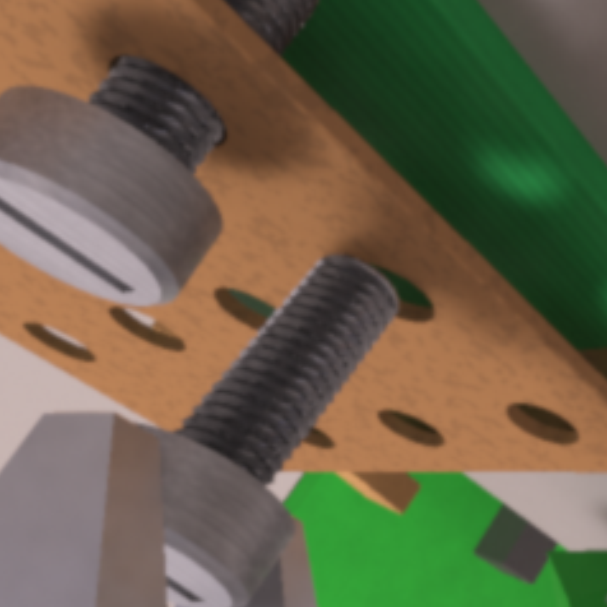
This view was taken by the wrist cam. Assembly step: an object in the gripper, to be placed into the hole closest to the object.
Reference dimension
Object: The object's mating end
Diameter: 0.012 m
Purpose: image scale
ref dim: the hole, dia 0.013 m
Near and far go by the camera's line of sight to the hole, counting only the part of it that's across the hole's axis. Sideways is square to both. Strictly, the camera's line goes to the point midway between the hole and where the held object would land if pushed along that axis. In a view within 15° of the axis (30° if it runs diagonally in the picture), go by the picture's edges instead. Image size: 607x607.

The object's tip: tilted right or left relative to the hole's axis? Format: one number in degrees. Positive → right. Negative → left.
6
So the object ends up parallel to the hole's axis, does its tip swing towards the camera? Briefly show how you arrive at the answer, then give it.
If it were straight, the object would be seen about 64° from end-on
It's seen about 57° from end-on
Its rear end leans 64 - 57 = 7° towards the camera, so its tip points away from the camera
Answer: yes
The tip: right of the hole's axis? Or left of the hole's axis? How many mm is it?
left, 3.8 mm
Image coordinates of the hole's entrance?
(390, 293)
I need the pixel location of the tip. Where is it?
(360, 285)
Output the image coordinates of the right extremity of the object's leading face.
(398, 310)
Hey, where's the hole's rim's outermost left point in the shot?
(346, 268)
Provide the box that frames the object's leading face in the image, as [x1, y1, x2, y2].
[320, 251, 400, 316]
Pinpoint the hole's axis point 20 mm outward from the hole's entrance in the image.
(324, 410)
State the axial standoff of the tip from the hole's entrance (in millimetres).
1.9 mm
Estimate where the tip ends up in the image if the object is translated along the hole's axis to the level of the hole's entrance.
(367, 274)
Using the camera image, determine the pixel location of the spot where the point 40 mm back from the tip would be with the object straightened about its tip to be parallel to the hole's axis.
(208, 543)
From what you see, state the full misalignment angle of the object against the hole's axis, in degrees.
10°
